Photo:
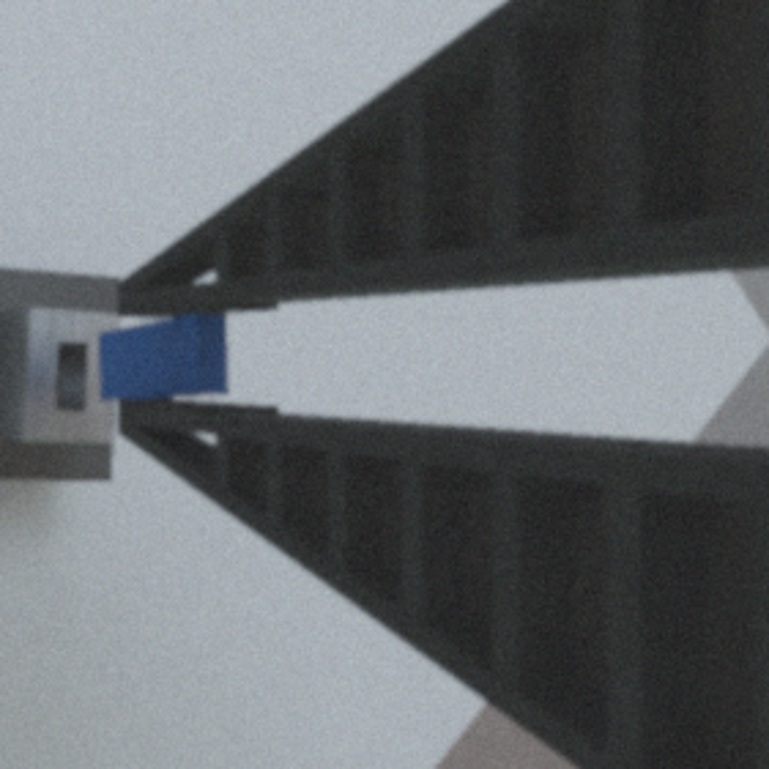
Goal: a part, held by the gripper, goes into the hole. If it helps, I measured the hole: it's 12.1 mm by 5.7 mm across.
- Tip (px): (112, 366)
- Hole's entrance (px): (71, 376)
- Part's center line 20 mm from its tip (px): (167, 359)
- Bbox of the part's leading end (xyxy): [98, 332, 125, 400]
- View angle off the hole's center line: 21.8°
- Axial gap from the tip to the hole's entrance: 1.17 cm
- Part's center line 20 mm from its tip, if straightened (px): (167, 367)

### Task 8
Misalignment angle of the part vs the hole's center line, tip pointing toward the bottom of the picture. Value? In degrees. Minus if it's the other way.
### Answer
3.2

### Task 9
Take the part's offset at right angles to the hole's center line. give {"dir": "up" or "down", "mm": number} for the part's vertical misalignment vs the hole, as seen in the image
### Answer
{"dir": "up", "mm": 1.9}

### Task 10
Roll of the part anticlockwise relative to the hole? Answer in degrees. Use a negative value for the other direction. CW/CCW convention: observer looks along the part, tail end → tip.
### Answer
2.9

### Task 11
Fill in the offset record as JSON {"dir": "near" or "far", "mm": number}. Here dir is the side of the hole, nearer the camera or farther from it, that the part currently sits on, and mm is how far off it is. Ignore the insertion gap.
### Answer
{"dir": "far", "mm": 2.4}

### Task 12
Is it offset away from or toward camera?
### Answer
Away
